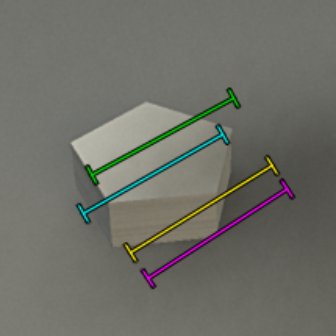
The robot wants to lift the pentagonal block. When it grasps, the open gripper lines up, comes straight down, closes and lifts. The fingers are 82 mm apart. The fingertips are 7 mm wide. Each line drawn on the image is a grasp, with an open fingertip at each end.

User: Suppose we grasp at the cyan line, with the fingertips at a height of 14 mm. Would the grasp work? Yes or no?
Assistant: Yes
